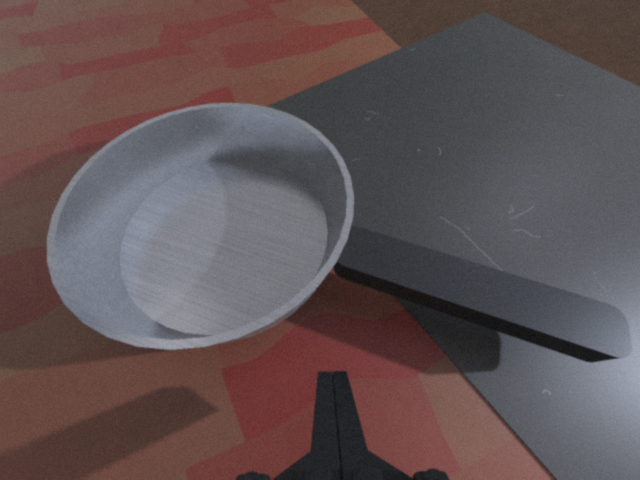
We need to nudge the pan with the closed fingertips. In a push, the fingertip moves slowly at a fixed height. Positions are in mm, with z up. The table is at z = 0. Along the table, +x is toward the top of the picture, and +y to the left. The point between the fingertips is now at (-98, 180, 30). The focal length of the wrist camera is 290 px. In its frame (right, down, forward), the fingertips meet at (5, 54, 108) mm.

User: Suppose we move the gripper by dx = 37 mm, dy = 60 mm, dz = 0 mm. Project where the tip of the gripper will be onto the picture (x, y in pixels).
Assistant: (192, 291)

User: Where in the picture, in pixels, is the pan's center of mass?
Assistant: (237, 228)

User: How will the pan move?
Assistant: It slides, and turns clockwise by about 20° (seen from above).
